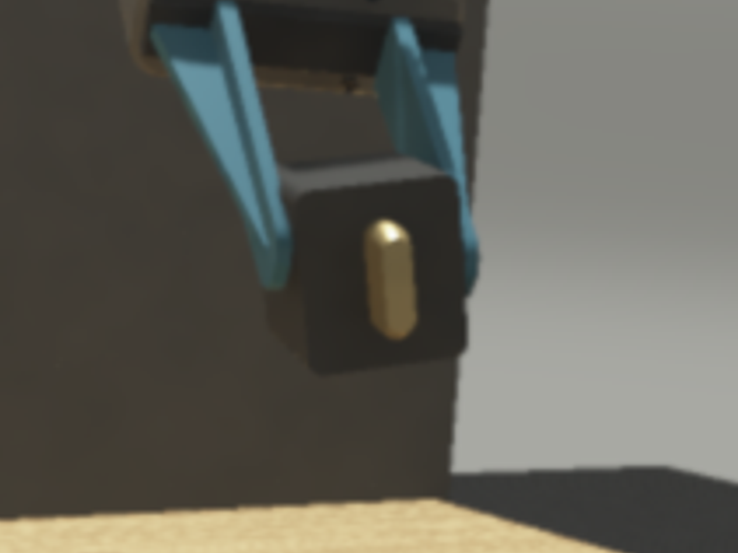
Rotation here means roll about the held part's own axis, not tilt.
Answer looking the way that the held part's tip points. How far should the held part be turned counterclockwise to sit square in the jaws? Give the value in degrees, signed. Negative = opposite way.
+10
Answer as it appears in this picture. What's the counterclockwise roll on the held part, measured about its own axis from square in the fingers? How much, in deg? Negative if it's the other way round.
+10
